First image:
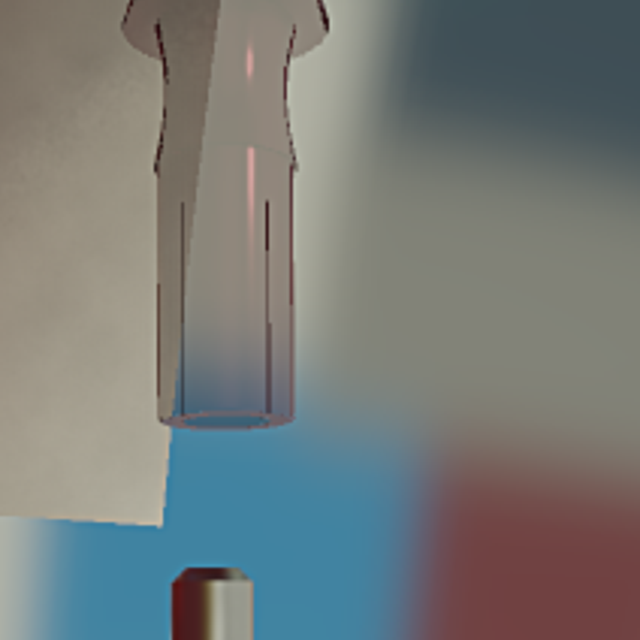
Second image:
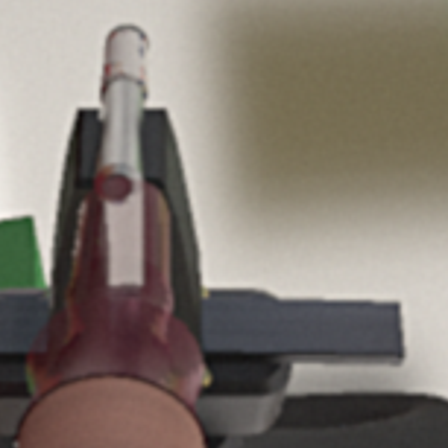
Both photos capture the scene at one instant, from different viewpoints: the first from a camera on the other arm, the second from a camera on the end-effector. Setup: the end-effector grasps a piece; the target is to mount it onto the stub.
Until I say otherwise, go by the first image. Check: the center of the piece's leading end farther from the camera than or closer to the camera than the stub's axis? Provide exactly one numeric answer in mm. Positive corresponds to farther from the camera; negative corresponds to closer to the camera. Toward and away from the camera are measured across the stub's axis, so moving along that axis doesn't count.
1.3
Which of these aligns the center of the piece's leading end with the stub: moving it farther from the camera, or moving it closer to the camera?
Closer
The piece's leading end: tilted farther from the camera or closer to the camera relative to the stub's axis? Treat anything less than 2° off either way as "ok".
ok
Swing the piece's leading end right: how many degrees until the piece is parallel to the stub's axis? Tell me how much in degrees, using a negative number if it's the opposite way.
-1
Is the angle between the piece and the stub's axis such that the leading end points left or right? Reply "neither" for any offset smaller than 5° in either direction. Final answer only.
neither
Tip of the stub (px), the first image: (212, 567)
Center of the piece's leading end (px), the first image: (226, 421)
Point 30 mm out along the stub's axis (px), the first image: (214, 247)
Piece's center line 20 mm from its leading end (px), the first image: (225, 215)
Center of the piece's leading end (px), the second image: (124, 214)
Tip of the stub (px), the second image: (118, 187)
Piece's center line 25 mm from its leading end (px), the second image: (118, 302)
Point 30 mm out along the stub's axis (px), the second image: (113, 275)
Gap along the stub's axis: 13.5 mm
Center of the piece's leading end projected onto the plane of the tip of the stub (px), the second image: (125, 179)
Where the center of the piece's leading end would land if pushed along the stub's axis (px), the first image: (225, 568)
